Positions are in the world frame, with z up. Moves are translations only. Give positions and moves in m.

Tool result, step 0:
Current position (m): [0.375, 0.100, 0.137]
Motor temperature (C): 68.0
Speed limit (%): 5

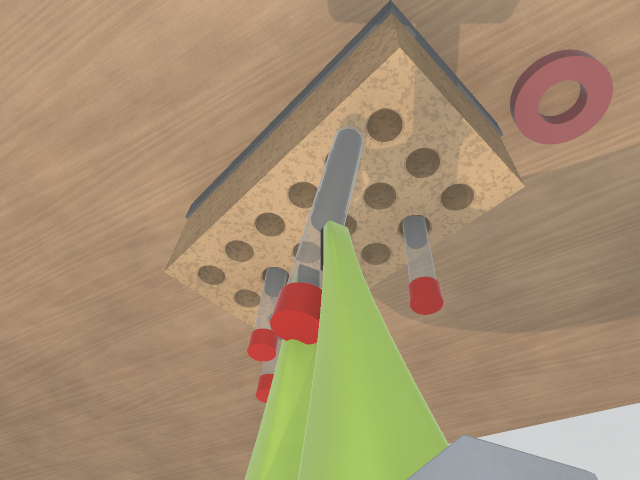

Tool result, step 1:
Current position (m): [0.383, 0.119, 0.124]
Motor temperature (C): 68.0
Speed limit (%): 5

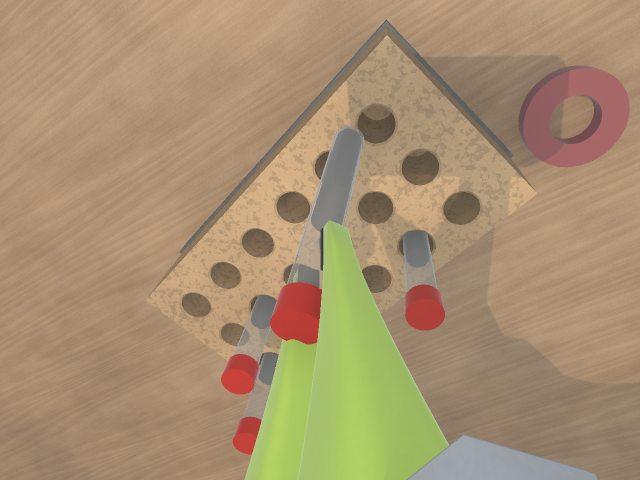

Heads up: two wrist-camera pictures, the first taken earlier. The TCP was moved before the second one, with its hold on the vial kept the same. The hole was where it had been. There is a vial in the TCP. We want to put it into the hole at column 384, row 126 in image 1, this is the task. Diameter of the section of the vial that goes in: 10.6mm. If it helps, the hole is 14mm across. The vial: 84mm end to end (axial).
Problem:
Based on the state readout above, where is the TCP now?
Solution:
[0.383, 0.119, 0.124]
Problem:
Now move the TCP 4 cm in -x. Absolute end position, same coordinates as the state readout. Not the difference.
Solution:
[0.343, 0.119, 0.124]
